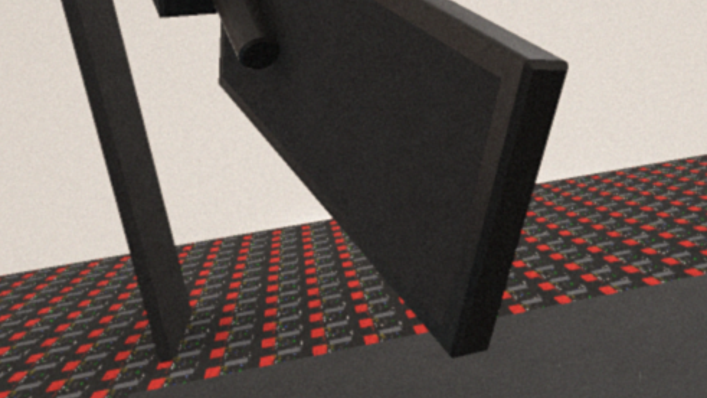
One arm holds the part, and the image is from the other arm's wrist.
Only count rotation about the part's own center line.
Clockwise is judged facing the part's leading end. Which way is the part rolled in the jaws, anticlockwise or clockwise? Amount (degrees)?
9° clockwise
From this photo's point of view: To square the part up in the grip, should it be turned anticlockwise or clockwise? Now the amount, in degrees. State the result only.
9° anticlockwise
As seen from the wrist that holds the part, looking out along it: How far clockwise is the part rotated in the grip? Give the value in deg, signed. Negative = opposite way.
-9
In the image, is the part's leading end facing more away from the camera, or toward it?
Toward
